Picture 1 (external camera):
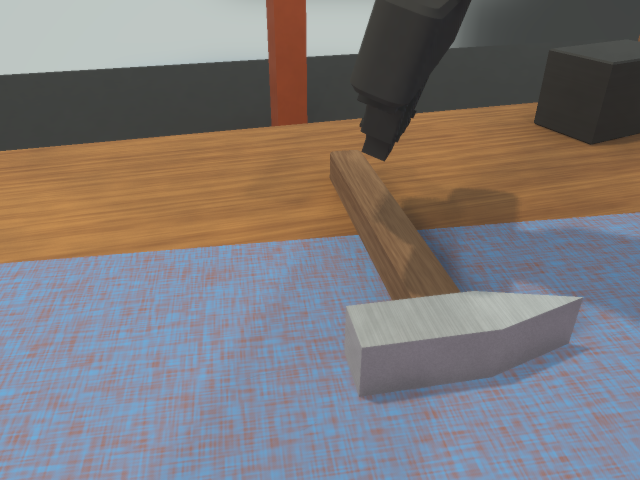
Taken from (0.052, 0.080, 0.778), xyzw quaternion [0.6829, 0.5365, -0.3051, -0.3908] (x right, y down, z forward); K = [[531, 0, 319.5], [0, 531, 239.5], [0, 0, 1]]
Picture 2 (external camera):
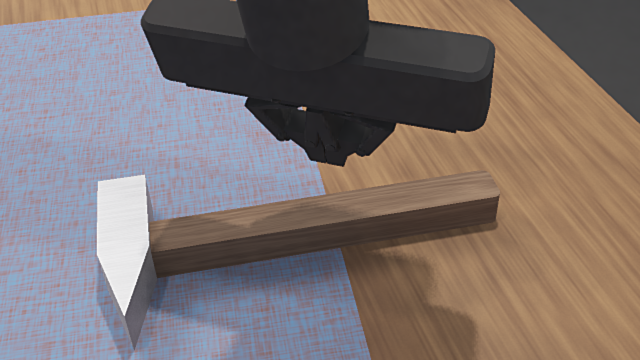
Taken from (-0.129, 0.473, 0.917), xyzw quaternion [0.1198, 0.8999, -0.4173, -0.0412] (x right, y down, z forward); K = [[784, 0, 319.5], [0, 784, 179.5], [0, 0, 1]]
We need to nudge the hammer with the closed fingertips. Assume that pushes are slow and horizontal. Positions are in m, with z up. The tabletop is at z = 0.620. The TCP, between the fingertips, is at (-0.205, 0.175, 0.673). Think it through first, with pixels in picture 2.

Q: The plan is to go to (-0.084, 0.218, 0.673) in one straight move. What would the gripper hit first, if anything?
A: Path of the gripper's tip: (330, 152) to (86, 262)
Height above the table: 0.053 m to 0.053 m
Nothing is in the way.
Answer: Nothing
